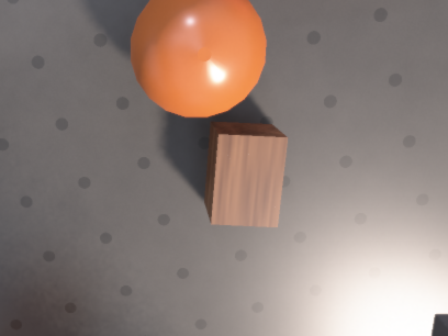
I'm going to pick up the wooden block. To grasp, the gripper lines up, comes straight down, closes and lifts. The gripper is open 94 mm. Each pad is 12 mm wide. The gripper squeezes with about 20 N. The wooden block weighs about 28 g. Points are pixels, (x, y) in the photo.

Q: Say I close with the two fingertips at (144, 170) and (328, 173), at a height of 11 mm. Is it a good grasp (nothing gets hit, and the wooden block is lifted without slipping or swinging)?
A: Yes.
